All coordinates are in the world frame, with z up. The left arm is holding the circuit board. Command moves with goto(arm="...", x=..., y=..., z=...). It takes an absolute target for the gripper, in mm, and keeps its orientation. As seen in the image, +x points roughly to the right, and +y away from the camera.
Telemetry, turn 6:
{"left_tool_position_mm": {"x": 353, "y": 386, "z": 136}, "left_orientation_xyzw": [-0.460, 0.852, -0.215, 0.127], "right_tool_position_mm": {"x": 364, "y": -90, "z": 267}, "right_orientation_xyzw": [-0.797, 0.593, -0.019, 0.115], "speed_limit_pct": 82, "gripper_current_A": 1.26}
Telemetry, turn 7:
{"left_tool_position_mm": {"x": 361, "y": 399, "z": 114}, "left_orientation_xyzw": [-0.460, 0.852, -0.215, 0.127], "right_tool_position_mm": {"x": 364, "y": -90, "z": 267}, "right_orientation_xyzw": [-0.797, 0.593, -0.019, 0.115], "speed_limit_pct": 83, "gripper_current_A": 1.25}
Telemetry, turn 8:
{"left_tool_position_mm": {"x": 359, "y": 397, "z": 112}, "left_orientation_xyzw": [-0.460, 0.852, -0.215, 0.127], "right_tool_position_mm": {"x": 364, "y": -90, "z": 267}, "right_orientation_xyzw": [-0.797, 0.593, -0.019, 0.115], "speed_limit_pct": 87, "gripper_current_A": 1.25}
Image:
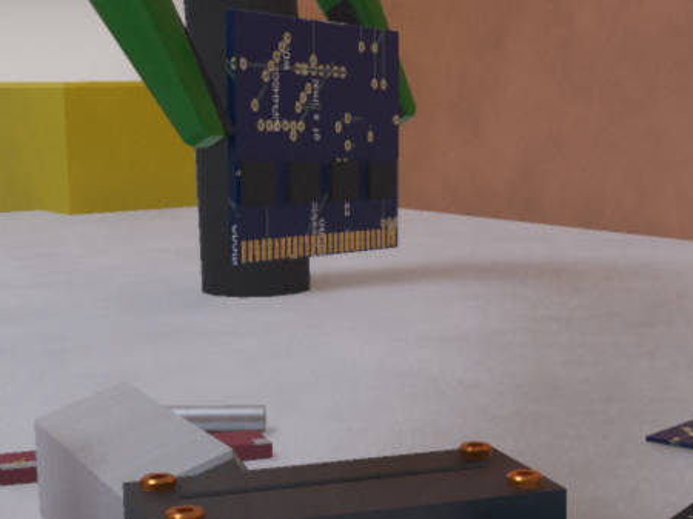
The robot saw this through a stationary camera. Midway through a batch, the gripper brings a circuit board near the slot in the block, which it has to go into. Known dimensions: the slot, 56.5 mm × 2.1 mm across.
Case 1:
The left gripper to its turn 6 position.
goto(arm="left", x=353, y=386, z=136)

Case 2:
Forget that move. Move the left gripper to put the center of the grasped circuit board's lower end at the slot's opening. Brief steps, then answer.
Now at {"x": 359, "y": 397, "z": 112}
Move by {"x": 2, "y": -20, "z": -38}
x: 359 + 2 = 361
y: 397 - 20 = 377
z: 112 - 38 = 74
Final answer: goto(arm="left", x=361, y=377, z=74)
